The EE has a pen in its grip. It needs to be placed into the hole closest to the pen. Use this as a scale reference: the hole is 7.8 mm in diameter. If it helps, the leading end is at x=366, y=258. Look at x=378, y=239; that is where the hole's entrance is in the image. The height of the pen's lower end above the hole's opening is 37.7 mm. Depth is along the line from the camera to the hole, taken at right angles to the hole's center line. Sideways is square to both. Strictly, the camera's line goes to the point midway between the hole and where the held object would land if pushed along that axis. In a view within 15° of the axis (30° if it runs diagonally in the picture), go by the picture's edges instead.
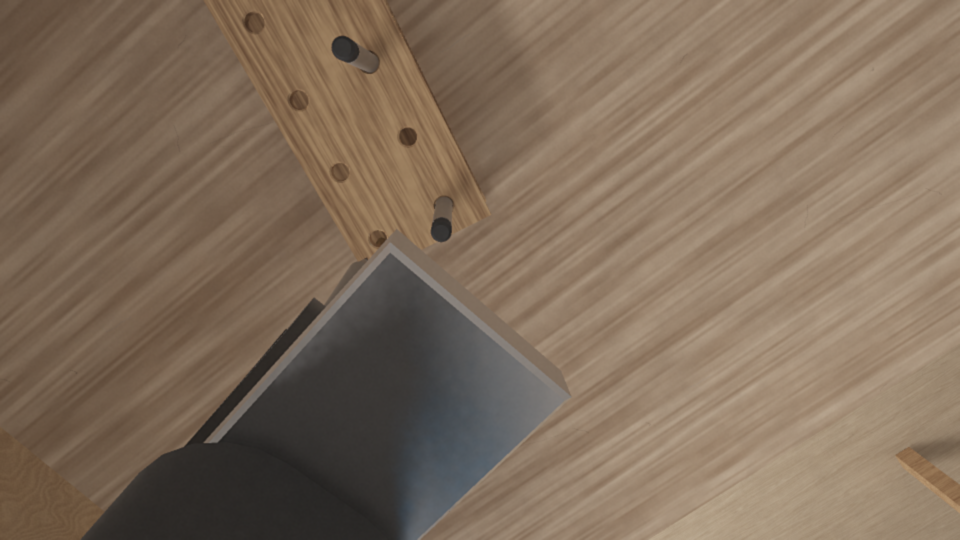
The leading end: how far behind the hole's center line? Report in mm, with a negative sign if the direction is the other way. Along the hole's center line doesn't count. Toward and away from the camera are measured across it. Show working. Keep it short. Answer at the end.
Leading end at x=366, y=258, hole at x=378, y=239
Gap along the axis ≈ 37.7 mm
Pushed straight in, it lands at x=379, y=236
Its miss has a component of 3.4 px toward the viewer
Scale that way ≈ 2.17 px/mm
Offset = 3.4 / 2.17 = 1.6 mm
So: -1.6
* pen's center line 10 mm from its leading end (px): x=362, y=265
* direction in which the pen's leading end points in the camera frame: [-0.04, -0.28, 0.96]
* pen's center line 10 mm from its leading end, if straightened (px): x=362, y=265
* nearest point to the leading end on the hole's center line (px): x=364, y=261
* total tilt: 0 degrees
